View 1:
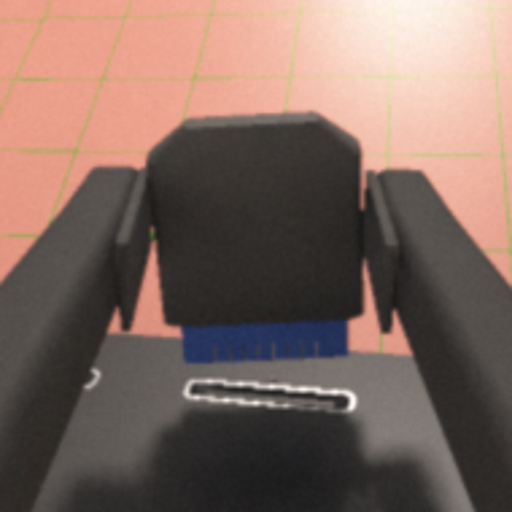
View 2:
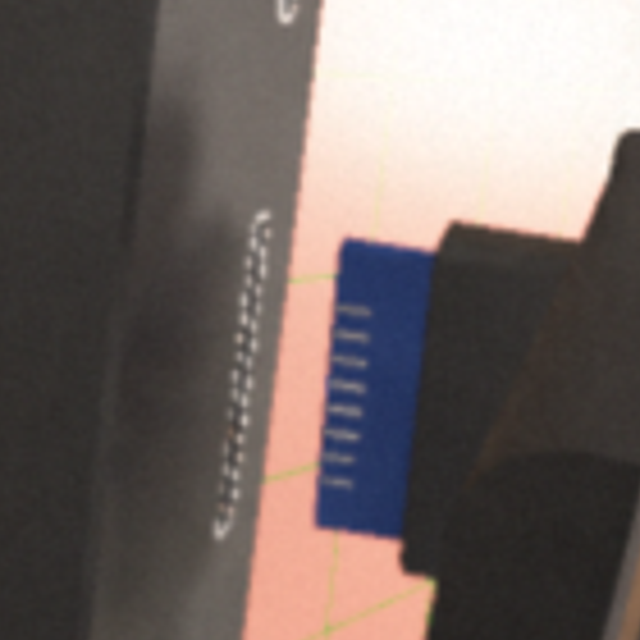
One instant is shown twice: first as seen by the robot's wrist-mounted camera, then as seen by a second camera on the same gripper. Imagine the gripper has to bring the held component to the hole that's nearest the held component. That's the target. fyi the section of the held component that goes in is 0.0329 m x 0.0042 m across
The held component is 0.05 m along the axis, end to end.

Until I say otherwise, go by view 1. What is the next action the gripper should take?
Twist the held component 11 degrees clockwise, as seen from its back end. Move the held component 1 mm towards the camera. Then push it straight in.
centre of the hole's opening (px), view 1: (268, 395)
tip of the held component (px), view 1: (266, 354)
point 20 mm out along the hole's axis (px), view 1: (263, 309)
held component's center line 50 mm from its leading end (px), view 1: (251, 120)
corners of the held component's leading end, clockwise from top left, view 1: (185, 352), (348, 344), (350, 357), (183, 365)
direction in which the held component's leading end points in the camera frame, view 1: [0.06, 0.94, 0.33]
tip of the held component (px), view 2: (328, 385)
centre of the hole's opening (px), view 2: (242, 375)
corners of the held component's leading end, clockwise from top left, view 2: (346, 232), (320, 512), (310, 532), (336, 245)
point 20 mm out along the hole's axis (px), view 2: (431, 406)
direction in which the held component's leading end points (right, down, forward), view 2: [-0.99, -0.16, 0.02]
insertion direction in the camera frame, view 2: [-0.99, -0.16, 0.02]
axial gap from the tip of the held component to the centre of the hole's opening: 9 mm
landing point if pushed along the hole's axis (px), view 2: (245, 372)
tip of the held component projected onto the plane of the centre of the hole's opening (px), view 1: (268, 391)
